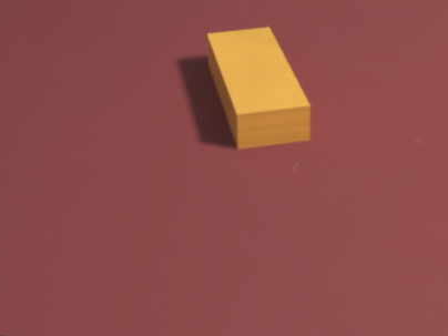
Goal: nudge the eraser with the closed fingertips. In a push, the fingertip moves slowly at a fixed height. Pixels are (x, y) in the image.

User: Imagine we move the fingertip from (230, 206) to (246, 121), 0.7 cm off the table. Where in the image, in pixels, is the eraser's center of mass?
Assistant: (254, 83)

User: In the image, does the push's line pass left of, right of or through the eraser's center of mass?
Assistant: Through it

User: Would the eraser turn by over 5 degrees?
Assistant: No
